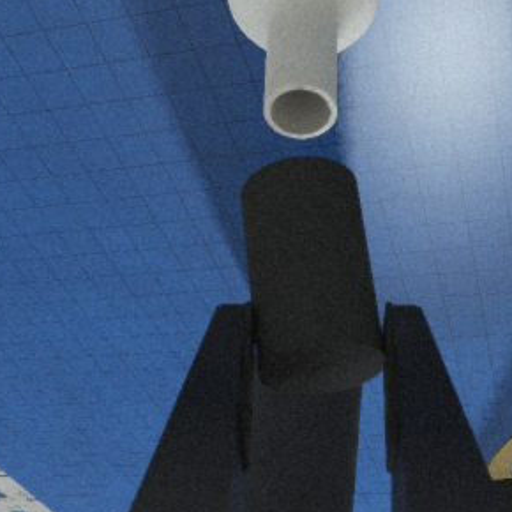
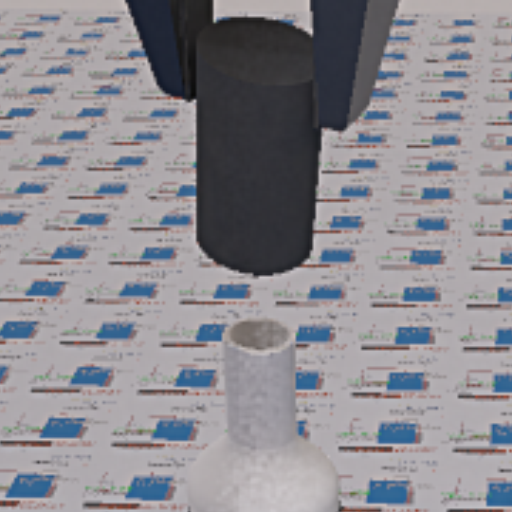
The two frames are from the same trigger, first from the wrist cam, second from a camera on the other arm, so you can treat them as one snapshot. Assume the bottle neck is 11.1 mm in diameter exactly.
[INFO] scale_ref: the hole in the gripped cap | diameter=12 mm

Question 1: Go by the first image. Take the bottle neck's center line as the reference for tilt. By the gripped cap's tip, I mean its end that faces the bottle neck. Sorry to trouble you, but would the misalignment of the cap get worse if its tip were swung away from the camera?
No
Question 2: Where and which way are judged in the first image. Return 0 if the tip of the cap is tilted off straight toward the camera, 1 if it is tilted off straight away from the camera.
0
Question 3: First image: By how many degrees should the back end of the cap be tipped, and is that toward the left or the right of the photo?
7°, toward the left.
